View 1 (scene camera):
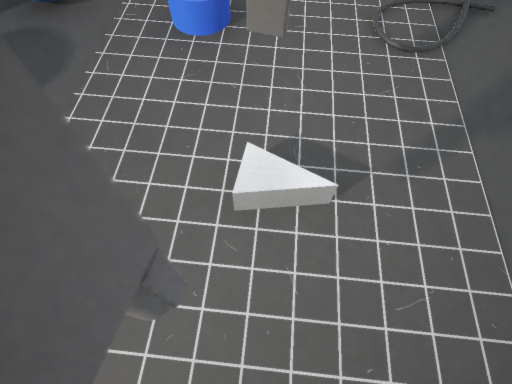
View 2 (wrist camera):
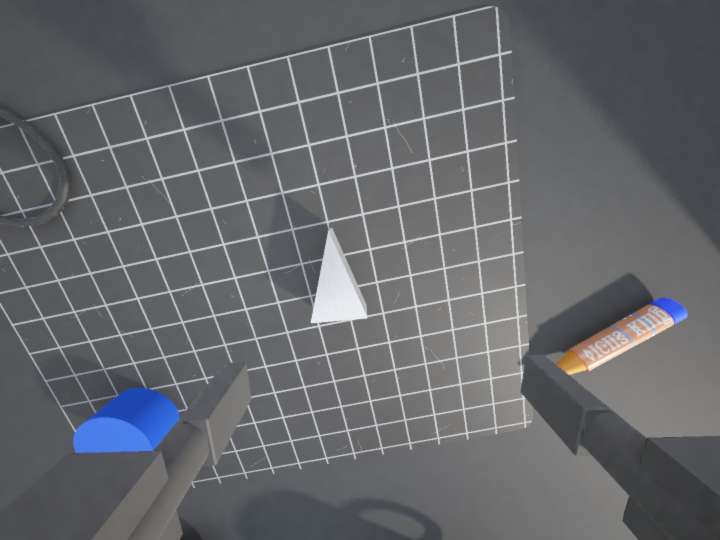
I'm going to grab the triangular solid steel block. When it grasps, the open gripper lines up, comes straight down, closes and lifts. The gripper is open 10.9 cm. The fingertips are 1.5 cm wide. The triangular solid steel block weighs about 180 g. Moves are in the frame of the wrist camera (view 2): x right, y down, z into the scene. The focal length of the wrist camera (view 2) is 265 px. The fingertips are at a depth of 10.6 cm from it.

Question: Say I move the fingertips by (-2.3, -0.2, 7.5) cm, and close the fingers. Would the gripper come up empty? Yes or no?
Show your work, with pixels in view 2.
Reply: Open fingertips: (261, 332) and (421, 328)
Their height above the table: 1.0 cm
Way in: clear.
Between the pads: nothing. They close 0.4 cm to the side of it.
Answer: Yes

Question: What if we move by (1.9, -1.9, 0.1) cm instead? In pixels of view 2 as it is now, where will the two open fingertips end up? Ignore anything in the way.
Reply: (297, 333) and (568, 327)

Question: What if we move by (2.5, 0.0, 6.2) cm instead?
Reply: (330, 339) and (501, 335)
